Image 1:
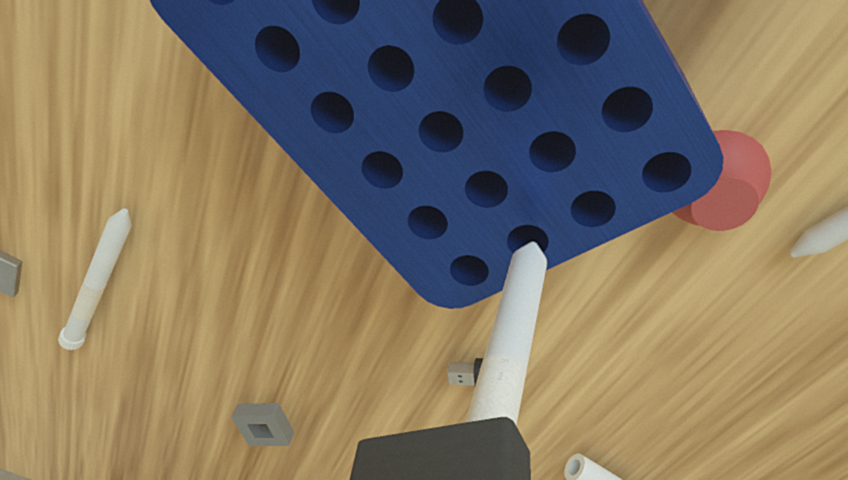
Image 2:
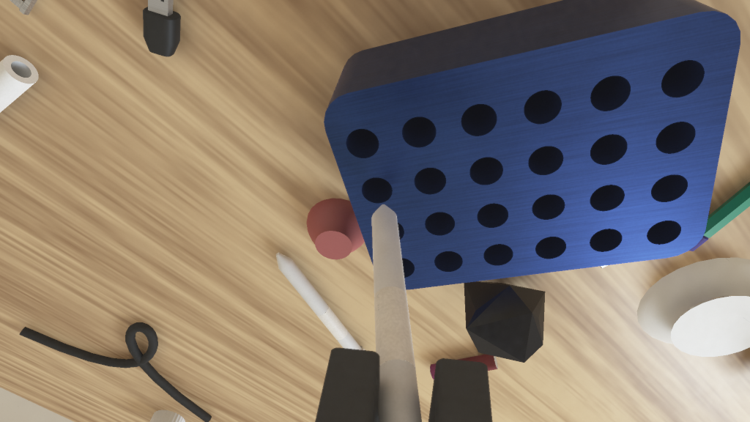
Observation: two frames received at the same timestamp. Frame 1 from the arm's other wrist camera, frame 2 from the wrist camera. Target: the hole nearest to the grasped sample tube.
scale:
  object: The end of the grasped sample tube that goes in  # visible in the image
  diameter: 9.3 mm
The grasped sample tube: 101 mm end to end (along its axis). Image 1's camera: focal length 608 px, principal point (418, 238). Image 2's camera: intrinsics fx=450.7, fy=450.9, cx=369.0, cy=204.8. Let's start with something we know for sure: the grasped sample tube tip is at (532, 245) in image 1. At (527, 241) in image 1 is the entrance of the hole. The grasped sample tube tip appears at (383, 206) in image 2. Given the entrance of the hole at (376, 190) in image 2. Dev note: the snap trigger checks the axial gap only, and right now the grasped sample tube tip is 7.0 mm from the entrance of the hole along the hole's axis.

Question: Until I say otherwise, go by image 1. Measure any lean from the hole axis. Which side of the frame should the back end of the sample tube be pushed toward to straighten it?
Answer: Right

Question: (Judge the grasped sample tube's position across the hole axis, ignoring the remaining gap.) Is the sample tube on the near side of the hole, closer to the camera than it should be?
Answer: Yes

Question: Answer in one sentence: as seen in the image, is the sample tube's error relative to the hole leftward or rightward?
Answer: Its error is rightward.

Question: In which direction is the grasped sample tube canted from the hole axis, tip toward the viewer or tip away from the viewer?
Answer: away
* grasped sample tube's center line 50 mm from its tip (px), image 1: (503, 370)
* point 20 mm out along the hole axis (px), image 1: (525, 286)
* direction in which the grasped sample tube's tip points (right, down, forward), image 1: [0.28, -0.51, 0.81]
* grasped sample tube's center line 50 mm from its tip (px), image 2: (390, 298)
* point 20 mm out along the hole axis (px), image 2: (372, 222)
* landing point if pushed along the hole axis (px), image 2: (384, 196)
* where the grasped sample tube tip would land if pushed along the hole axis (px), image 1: (533, 231)

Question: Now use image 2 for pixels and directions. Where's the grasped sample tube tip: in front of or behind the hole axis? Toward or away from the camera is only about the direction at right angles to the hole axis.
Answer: behind
